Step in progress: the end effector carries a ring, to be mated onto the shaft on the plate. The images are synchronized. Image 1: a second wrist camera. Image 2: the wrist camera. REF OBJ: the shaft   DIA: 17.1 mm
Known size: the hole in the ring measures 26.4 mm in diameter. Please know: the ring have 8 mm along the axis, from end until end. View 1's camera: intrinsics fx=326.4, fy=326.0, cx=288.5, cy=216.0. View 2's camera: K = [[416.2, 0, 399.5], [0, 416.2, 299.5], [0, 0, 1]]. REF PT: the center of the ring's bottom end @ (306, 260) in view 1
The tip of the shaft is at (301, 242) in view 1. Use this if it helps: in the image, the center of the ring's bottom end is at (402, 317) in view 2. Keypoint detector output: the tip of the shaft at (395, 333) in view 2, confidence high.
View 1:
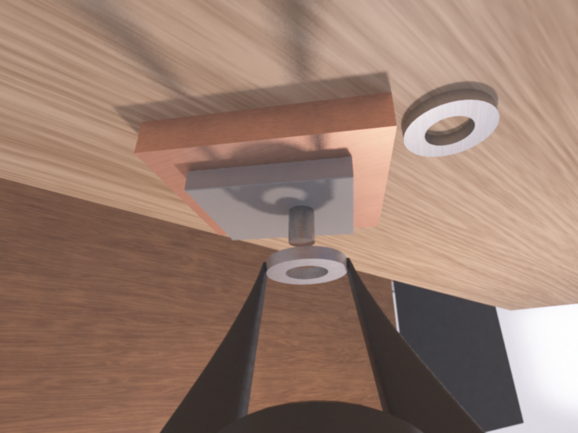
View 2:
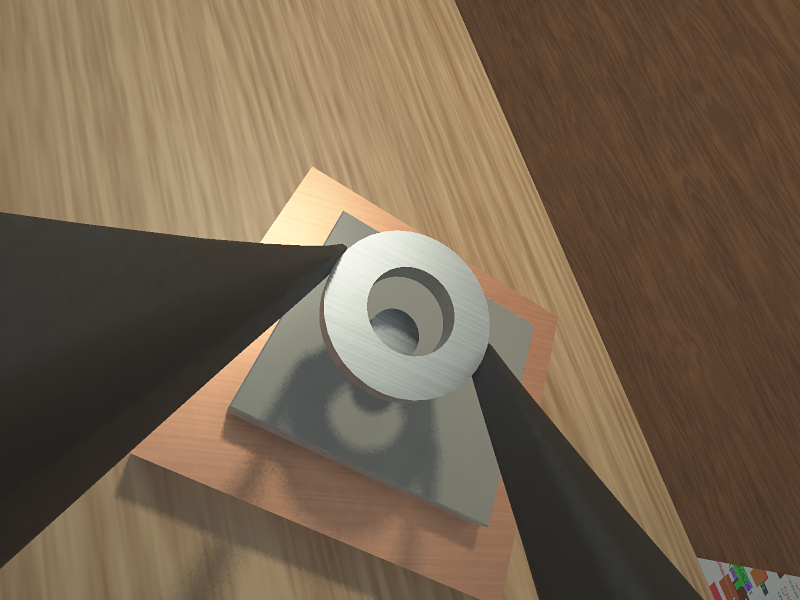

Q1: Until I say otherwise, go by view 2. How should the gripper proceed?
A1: Tilt the ring's back end 3.7° right, pivoting on its leading end. Then slide it straight on.
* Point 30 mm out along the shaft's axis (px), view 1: (301, 289)
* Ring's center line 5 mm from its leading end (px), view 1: (306, 268)
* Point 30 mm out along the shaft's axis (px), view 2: (439, 302)
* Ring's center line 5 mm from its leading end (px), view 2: (408, 312)
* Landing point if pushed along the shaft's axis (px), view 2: (387, 329)
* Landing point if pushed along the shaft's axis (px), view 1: (306, 242)
